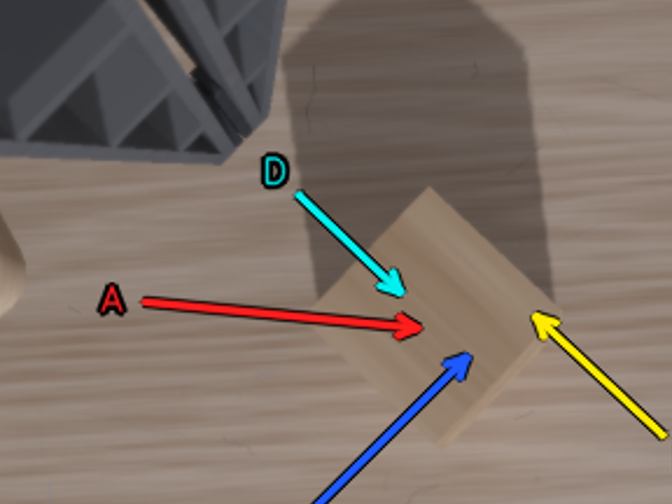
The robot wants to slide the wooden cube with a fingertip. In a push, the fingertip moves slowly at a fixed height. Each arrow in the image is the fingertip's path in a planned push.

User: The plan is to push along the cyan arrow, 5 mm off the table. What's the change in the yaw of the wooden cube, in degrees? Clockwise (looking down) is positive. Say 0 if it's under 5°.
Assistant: 0
